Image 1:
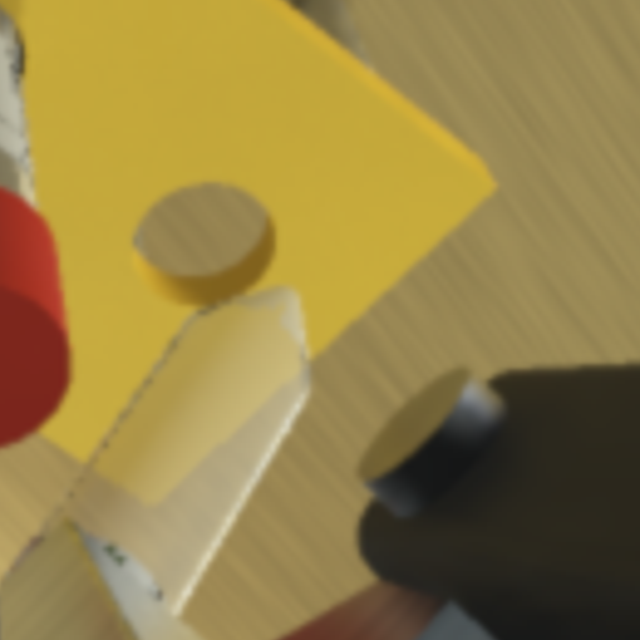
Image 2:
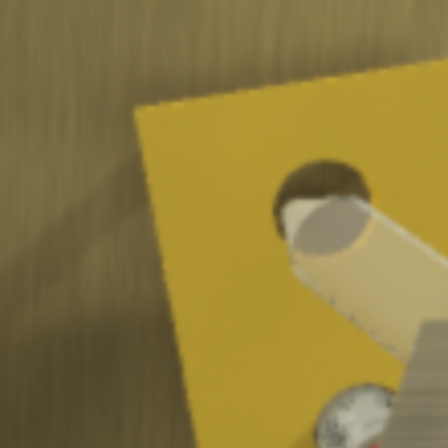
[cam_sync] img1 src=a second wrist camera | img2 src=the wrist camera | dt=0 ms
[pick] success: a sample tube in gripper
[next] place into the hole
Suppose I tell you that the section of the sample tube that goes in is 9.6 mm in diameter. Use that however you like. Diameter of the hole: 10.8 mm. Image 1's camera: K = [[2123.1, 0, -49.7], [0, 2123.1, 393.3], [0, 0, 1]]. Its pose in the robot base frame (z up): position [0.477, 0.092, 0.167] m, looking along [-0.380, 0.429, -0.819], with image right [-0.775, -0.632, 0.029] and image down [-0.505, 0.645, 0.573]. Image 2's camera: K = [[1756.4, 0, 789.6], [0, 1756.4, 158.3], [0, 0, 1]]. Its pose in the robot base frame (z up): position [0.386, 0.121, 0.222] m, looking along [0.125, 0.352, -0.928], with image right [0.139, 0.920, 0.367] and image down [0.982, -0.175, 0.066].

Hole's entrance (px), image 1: (204, 245)
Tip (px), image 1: (283, 299)
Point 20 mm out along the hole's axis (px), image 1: (242, 399)
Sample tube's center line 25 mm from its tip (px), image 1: (149, 506)
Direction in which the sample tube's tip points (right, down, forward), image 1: [0.44, -0.54, 0.72]
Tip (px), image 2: (293, 211)
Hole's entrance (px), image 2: (326, 210)
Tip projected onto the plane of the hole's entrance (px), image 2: (282, 201)
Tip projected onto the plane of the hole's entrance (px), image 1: (260, 219)
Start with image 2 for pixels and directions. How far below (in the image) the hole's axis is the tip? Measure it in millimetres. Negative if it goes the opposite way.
-1.0
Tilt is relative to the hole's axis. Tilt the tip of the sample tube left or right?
Right
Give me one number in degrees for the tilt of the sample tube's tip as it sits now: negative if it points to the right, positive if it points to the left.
+22°
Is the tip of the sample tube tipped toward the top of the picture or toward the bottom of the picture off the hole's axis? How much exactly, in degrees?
Up, 17 degrees
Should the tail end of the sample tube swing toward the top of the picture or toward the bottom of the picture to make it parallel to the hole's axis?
Up
